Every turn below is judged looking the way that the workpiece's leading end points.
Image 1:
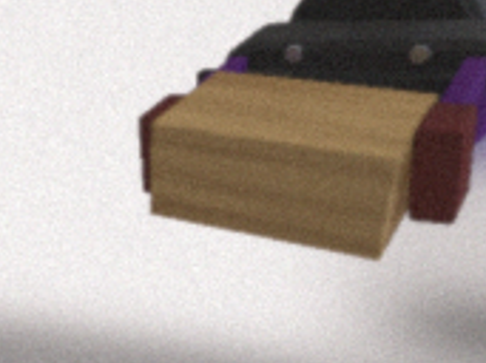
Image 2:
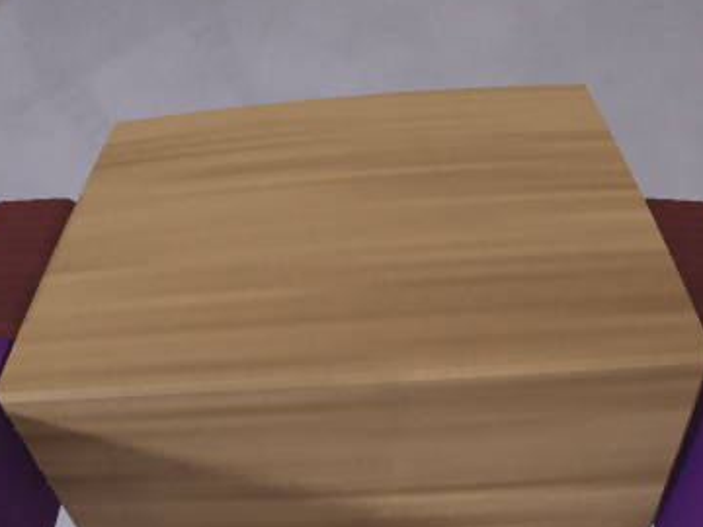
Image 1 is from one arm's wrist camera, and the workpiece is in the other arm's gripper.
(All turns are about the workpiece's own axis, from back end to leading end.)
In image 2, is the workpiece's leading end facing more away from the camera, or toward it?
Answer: Away
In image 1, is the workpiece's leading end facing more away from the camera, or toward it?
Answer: Toward
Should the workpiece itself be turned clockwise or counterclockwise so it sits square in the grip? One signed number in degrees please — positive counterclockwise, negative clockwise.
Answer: -5
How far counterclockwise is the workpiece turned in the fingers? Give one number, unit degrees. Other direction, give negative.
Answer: 5
